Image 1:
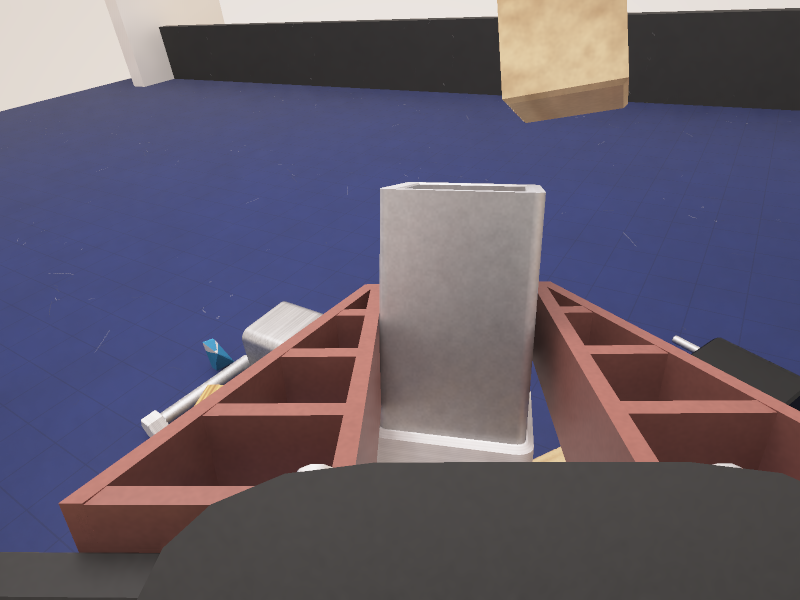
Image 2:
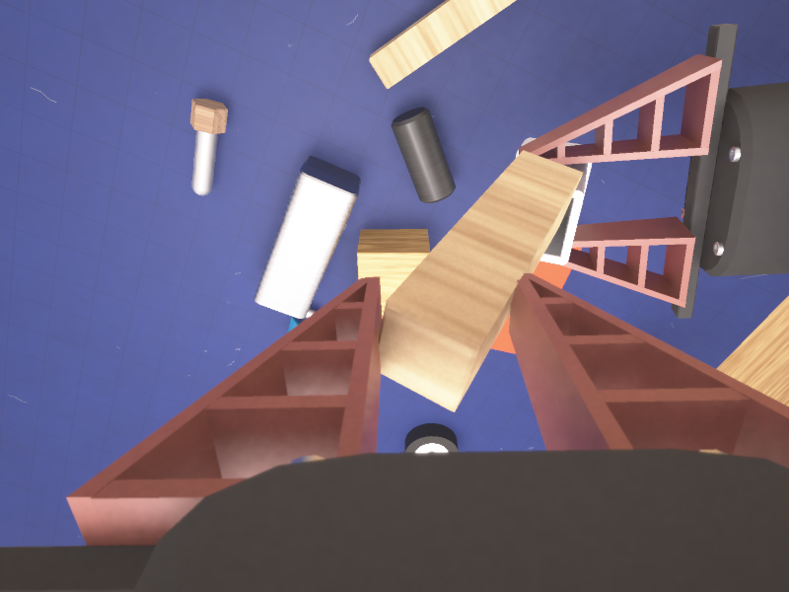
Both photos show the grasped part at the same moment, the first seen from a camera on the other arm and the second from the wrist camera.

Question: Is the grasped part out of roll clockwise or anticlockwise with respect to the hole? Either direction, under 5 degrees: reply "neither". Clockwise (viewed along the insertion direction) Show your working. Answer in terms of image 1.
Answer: Across its tip, its midline runs from (517, 114) to (623, 97)
Matched to the hole, that would run from (516, 112) to (622, 99)
So it's rolled about 10° clockwise
=> clockwise
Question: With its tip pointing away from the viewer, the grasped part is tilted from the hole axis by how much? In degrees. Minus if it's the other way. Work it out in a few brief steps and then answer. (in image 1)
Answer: Tip at (568, 106)
10 mm back along its center line: (566, 46)
If it were straight, that would be at (574, 43)
The difference has a component of 1.8 px away from the viewer
At about 1.34 px/mm, that's 1.8 / 1.34 = 1.3 mm
Its back end leans asin(1.3 / 10) = 7° that way, so its tip points toward the viewer
=> -7
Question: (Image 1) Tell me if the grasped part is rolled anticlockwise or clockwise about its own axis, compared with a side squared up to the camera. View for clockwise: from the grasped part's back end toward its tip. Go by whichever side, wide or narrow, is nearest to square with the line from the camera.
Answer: clockwise
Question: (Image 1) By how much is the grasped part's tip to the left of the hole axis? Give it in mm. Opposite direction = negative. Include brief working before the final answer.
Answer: Tip at (568, 106), hole at (466, 186)
Gap along the axis ≈ 14.1 mm
Pushed straight in, it lands at (561, 188)
Its miss has a component of 94.4 px to the right
Scale that way ≈ 5.57 px/mm
Offset = 94.4 / 5.57 = 16.9 mm
=> -16.9
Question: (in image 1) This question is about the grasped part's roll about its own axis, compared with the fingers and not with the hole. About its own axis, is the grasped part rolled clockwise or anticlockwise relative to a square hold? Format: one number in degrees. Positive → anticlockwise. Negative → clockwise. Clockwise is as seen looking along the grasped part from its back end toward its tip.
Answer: -13
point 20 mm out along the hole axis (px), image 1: (471, 72)
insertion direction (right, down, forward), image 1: [-0.01, 0.97, 0.25]
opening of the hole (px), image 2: (535, 223)
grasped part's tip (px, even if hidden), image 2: (542, 188)
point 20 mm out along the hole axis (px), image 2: (527, 244)
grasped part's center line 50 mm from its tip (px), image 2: (488, 263)
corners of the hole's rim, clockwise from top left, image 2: (509, 188), (573, 198), (560, 256), (499, 245)
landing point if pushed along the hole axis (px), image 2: (546, 176)
